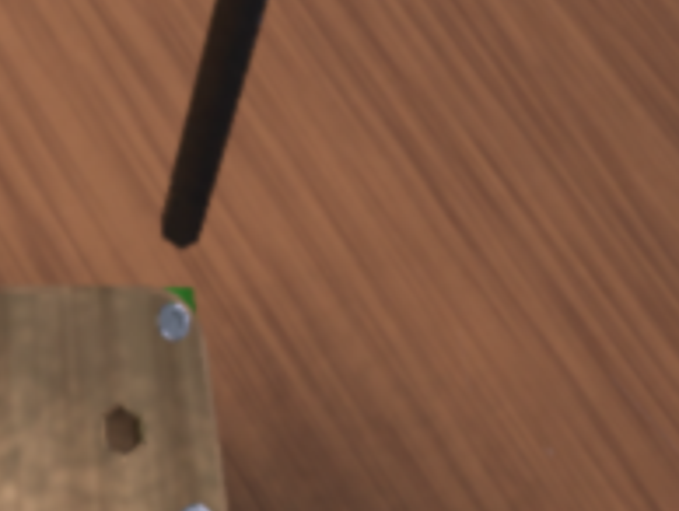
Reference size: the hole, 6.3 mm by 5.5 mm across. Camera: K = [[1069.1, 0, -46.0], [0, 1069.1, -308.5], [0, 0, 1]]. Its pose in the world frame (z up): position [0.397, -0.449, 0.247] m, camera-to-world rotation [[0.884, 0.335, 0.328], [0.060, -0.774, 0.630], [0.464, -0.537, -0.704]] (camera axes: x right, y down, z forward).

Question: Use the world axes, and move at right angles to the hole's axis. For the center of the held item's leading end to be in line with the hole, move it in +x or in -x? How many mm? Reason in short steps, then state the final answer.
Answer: Move right ≈ -3.9 mm, along [0.90, 0.06, 0.44]
Move down in the image ≈ 20.8 mm, along [0.07, -1.00, 0.00]
x: -3.9 × 0.9 + 20.8 × 0.07 = -2.1 mm
Final answer: 2.1 mm -x

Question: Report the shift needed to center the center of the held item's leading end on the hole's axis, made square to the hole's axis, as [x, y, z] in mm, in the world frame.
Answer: [-2.1, -21.0, -1.8]

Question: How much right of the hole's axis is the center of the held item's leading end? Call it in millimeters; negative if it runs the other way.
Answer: 3.9

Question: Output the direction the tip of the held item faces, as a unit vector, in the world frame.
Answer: [0.41, -0.35, -0.85]

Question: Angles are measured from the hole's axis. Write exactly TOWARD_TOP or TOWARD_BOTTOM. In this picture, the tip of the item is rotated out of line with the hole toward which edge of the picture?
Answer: TOWARD_BOTTOM

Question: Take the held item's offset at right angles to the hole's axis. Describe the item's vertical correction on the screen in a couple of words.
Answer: Move it down

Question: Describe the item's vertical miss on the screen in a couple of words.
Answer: Too far up

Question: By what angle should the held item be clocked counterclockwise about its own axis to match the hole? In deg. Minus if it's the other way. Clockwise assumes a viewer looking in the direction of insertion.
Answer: 7

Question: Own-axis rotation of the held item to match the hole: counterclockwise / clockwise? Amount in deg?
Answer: 7° counterclockwise
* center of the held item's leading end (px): [179, 231]
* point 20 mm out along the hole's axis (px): [145, 422]
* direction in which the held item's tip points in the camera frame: [-0.05, 0.86, 0.51]
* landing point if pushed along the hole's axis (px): [135, 277]
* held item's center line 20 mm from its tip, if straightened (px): [210, 198]
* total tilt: 22°
